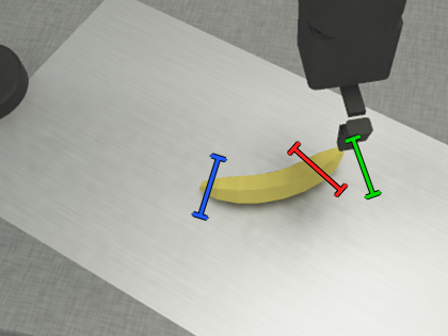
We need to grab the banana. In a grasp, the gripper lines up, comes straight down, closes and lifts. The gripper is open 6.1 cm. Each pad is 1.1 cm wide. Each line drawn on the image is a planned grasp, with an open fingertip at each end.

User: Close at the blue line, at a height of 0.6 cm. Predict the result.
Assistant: It's held firmly, and lifts cleanly.
